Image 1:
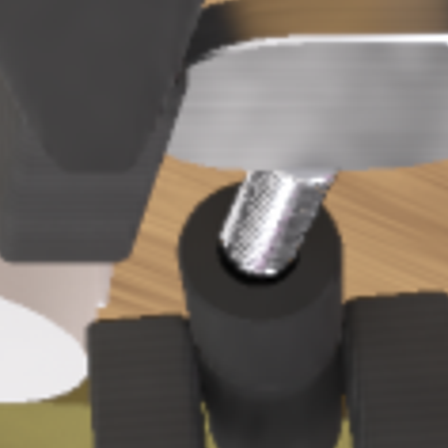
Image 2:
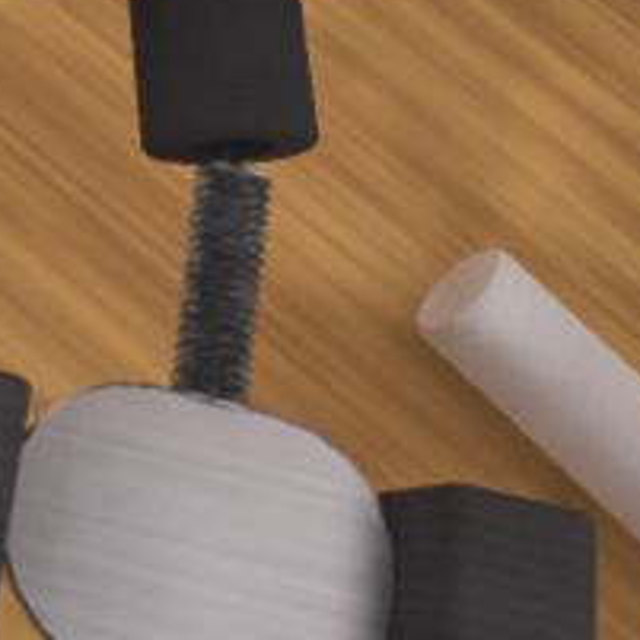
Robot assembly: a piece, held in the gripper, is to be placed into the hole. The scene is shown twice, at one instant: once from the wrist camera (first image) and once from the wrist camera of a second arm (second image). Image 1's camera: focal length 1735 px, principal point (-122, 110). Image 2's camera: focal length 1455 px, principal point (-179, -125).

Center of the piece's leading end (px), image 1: (258, 242)
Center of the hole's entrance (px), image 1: (259, 249)
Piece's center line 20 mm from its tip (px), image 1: (314, 127)
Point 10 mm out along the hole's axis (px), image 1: (253, 193)
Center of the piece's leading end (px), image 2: (233, 174)
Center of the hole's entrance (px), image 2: (229, 149)
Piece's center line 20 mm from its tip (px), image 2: (202, 451)
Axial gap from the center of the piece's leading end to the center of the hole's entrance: 2.0 mm
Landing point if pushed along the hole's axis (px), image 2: (230, 148)
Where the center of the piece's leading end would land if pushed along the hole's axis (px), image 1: (259, 252)
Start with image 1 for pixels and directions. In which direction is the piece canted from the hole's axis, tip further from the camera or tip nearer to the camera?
Further
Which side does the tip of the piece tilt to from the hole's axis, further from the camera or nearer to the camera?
Further
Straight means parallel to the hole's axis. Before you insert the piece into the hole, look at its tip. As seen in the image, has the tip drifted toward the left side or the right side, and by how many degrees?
The left side, 13 degrees
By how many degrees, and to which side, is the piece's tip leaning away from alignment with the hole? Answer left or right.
13 degrees, left
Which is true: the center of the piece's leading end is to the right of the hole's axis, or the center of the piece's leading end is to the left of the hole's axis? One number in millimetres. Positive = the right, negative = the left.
0.0
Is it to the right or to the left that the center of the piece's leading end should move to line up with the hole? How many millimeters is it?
0.0 mm
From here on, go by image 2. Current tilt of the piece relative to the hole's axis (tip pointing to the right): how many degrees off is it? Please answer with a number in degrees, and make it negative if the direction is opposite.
12
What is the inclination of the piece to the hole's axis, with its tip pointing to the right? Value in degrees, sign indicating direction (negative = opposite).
12
